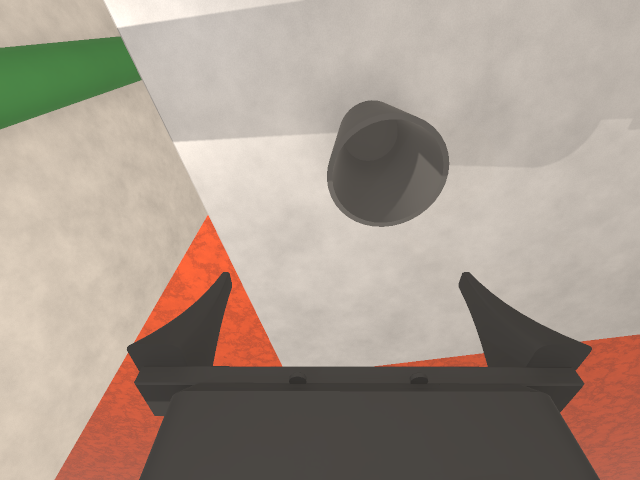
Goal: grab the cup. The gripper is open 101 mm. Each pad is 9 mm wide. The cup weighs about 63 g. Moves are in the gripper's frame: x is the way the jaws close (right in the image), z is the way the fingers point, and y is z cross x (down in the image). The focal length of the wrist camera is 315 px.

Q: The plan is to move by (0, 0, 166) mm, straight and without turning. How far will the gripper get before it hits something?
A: About 108 mm

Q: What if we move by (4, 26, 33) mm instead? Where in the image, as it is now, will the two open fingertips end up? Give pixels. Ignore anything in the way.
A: (259, 274) and (435, 274)

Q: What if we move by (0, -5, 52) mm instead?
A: (251, 210) and (429, 210)

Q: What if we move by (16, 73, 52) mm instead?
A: (288, 305) and (431, 305)

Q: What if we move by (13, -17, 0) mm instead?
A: (255, 248) and (502, 248)

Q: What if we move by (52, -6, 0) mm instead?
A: (349, 268) and (585, 268)

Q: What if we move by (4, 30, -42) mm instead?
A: (228, 409) and (488, 410)

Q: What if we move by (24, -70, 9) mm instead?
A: (272, 105) and (573, 104)

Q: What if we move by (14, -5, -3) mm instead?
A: (259, 275) and (498, 275)
